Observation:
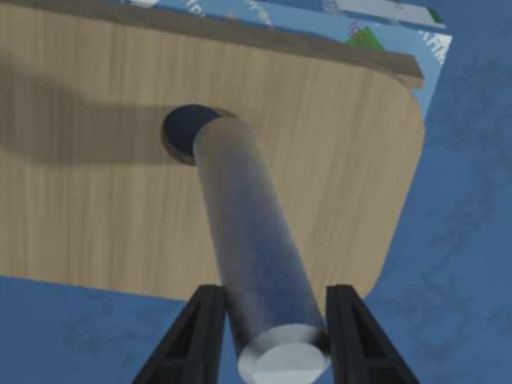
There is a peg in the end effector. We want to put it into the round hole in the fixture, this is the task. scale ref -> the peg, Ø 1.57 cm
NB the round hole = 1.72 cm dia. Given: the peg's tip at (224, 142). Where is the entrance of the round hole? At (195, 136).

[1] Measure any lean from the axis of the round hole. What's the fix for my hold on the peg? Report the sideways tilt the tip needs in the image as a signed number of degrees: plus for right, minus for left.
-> 12°
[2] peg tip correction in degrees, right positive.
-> 12
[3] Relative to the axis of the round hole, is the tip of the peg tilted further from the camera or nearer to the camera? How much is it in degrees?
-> 0 degrees
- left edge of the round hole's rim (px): (160, 129)
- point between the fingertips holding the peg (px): (275, 299)
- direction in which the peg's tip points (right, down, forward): [-0.20, -0.59, 0.78]
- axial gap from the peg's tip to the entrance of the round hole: 3 mm
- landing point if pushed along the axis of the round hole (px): (225, 136)
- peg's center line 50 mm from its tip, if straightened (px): (207, 268)
